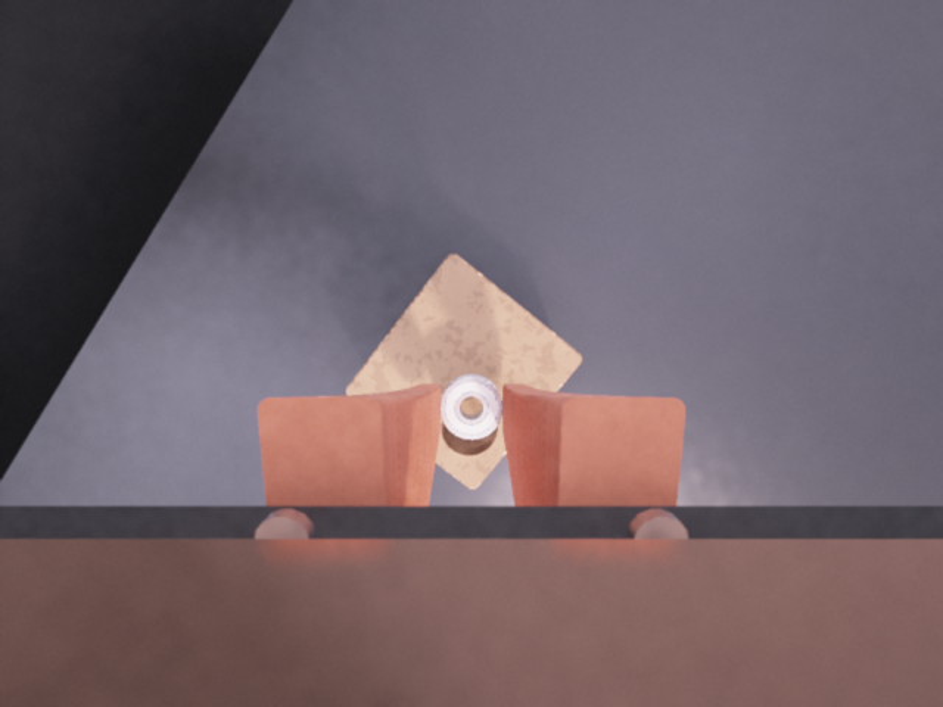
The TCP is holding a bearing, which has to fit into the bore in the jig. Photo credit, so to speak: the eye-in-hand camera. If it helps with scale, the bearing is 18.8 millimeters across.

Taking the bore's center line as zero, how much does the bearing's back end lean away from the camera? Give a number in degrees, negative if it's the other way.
-3
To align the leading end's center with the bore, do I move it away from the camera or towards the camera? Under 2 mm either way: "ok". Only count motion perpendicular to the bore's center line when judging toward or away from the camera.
away
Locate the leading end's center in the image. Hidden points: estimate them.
[471, 403]
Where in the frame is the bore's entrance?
[469, 428]
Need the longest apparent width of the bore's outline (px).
57
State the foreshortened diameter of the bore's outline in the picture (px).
55
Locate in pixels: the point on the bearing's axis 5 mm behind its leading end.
[471, 407]
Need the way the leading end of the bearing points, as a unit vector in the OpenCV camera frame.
[0.00, -0.05, 1.00]
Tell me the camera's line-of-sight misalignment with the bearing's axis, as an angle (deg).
11
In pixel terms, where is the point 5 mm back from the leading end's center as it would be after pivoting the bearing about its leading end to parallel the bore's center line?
[471, 407]
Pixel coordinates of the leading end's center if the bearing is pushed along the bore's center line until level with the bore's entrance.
[471, 398]
